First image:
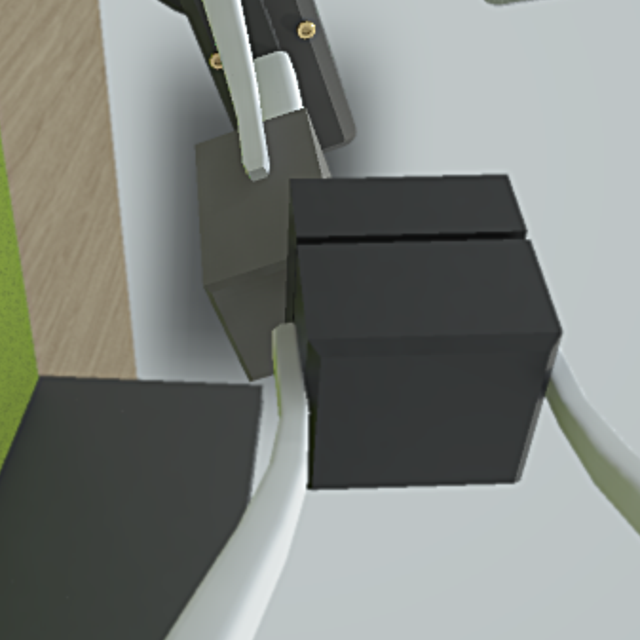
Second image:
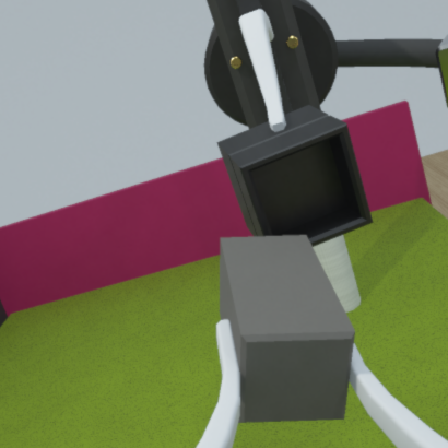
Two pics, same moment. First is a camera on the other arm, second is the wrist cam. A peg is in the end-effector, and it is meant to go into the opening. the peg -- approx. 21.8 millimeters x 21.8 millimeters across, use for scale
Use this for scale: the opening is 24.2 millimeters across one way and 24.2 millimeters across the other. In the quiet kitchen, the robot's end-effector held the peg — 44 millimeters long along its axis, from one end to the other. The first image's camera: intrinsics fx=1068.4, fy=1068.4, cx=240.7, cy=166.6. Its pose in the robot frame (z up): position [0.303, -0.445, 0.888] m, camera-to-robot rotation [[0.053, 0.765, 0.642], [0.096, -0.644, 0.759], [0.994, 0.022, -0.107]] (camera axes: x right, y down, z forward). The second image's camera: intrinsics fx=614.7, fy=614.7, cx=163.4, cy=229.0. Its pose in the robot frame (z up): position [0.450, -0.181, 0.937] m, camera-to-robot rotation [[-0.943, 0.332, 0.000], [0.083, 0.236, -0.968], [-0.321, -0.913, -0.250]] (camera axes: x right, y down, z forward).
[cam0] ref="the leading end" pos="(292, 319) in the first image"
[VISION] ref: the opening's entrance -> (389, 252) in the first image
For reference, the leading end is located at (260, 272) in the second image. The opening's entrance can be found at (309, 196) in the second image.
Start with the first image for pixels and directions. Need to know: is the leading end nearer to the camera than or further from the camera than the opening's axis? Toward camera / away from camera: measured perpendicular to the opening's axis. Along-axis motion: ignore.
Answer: further
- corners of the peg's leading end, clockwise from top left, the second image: (223, 239), (301, 236), (296, 303), (222, 305)
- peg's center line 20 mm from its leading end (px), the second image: (274, 314)
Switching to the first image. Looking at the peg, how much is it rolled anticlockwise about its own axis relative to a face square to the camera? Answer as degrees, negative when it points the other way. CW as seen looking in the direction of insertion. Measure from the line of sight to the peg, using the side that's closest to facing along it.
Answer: -10.9
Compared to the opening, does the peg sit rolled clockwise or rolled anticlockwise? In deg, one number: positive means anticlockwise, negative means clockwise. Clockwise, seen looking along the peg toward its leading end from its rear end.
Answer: -19.0
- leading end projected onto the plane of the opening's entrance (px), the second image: (256, 264)
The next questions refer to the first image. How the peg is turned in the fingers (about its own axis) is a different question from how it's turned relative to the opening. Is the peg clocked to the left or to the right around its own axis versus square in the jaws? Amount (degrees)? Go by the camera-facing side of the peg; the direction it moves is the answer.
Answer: 0.0°
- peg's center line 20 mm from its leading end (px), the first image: (280, 243)
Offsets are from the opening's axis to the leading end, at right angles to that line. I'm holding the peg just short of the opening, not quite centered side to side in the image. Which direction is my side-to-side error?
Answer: Leftward.
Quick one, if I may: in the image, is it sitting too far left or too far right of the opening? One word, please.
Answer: left
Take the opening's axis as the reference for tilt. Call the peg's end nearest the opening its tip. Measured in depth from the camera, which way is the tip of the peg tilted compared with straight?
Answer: Toward the camera
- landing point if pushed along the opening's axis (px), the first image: (294, 343)
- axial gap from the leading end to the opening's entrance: 4.8 mm
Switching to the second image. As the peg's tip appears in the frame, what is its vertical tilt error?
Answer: Tip tilted up
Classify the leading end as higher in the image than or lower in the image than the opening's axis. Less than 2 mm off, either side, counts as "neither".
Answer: lower
